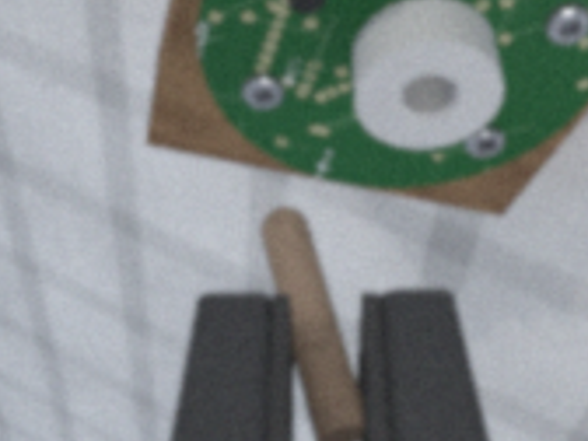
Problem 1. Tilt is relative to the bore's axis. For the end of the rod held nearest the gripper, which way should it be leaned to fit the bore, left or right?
left

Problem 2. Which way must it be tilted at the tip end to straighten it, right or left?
right

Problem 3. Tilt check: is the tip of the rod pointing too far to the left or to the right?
left

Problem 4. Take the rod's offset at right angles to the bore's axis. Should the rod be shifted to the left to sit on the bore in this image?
No

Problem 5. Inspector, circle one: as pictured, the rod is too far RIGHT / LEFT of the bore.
Left

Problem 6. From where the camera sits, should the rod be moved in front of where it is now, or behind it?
in front

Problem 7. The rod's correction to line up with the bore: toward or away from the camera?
Toward
